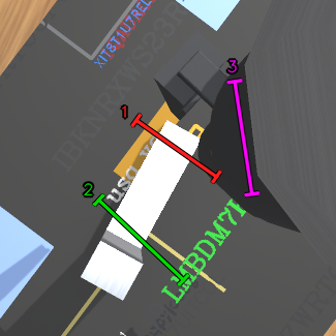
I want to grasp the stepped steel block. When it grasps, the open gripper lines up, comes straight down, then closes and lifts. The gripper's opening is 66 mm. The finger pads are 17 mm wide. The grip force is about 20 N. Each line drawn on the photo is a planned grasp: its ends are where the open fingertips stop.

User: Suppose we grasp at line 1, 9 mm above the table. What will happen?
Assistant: It swings in the fingers, since they grip too far from its center of mass.
